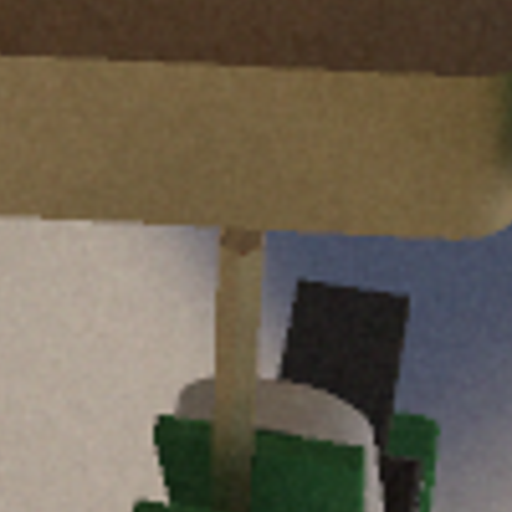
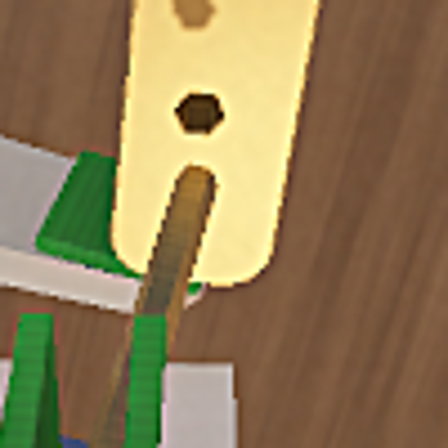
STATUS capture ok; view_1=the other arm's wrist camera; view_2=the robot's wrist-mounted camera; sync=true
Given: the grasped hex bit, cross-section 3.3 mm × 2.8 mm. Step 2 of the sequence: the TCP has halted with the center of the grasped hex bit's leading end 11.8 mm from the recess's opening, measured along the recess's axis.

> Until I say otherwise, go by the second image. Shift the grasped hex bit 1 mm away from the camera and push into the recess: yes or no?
No. Tilt the grasped hex bit's rear end 9 deg right and 3 deg towards the camera, pivoting on its tip. Then make that move, and guide it straight in.
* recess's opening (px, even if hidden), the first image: (209, 130)
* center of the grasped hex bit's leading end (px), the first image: (241, 233)
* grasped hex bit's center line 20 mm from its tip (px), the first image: (234, 407)
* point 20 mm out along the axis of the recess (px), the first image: (229, 291)
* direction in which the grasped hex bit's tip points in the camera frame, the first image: [0.07, -0.71, -0.70]
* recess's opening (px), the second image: (199, 114)
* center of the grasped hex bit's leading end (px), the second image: (198, 180)
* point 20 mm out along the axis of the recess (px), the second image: (195, 256)
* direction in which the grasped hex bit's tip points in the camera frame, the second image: [0.17, -0.70, 0.70]
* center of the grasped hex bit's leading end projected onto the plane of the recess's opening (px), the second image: (200, 101)
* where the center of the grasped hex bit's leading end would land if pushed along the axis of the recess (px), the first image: (230, 132)
